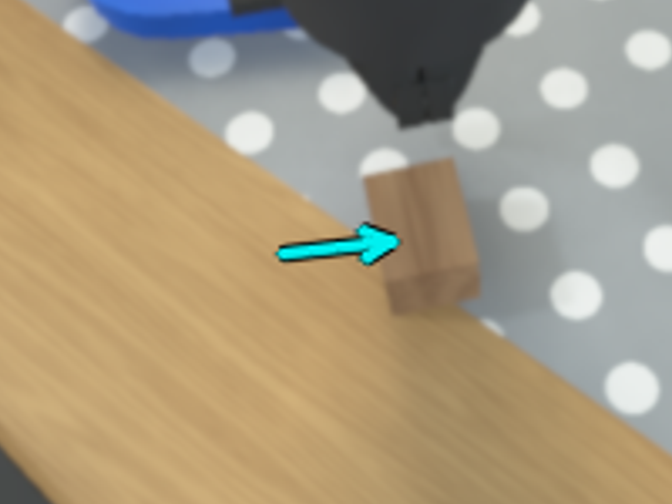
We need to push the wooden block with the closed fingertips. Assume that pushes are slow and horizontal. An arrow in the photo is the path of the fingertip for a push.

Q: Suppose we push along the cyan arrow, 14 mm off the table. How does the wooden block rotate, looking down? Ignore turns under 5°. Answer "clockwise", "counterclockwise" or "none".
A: none
